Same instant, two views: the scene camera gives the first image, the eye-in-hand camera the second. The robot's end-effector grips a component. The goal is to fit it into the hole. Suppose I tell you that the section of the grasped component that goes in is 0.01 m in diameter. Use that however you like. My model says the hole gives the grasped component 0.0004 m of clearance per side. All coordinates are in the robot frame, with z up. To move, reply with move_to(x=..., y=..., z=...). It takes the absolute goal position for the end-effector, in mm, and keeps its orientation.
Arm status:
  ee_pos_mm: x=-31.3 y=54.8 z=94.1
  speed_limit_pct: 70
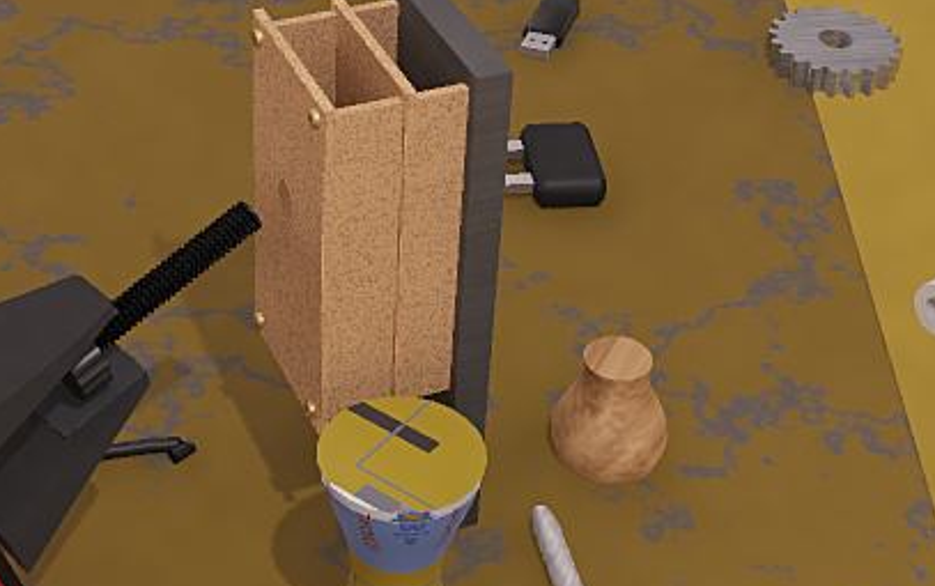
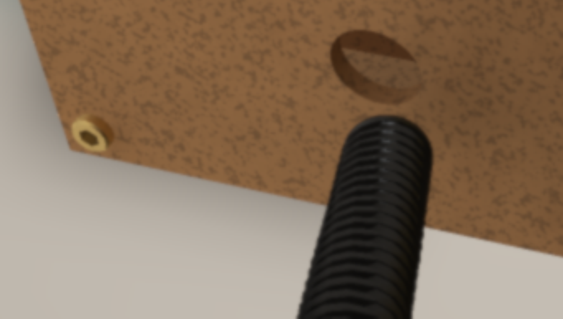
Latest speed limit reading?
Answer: 70%
